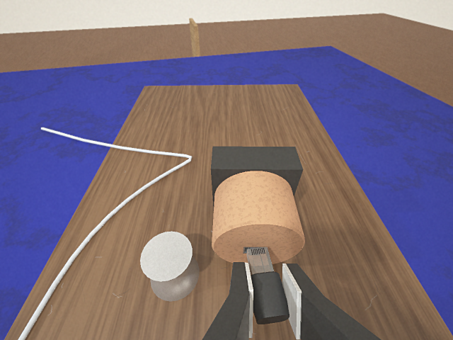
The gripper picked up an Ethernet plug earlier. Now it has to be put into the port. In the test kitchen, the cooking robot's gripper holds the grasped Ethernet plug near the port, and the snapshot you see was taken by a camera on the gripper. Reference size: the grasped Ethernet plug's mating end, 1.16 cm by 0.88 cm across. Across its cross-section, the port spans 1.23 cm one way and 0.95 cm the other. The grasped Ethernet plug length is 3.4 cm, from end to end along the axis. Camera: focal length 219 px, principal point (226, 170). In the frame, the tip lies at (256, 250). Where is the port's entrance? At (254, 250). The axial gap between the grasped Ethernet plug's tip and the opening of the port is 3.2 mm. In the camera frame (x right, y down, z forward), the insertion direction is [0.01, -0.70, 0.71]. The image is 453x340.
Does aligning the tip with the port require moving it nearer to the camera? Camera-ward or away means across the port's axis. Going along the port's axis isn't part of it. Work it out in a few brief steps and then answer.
Tip at (256, 250), port at (254, 250)
Gap along the axis ≈ 3.2 mm
Pushed straight in, it lands at (256, 245)
Its miss has a component of 4.8 px nearer to the camera
Scale that way ≈ 0.77 px/mm
Offset = 4.8 / 0.77 = 6.2 mm
Final answer: No

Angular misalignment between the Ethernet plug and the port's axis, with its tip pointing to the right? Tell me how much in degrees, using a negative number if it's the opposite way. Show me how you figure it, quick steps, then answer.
Tip at (256, 250)
30 mm back along its center line: (270, 309)
If it were straight, that would be at (262, 310)
The difference has a component of 8.4 px to the right
At about 2.1 px/mm, that's 8.4 / 2.1 = 4.0 mm
Its tail end leans asin(4.0 / 30) = 8° that way, so its tip points to the left
Final answer: -8
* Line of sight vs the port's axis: 65 deg
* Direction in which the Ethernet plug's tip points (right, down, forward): [-0.12, -0.66, 0.75]
